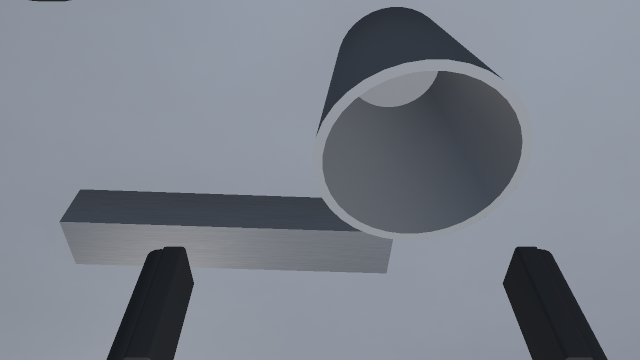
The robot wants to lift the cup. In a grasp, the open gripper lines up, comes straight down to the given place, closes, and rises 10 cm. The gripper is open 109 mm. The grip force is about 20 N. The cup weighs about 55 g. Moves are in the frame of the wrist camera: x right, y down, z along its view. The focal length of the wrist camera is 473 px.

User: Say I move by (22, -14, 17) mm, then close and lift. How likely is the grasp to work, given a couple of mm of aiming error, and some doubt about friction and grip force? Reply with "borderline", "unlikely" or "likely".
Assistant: borderline
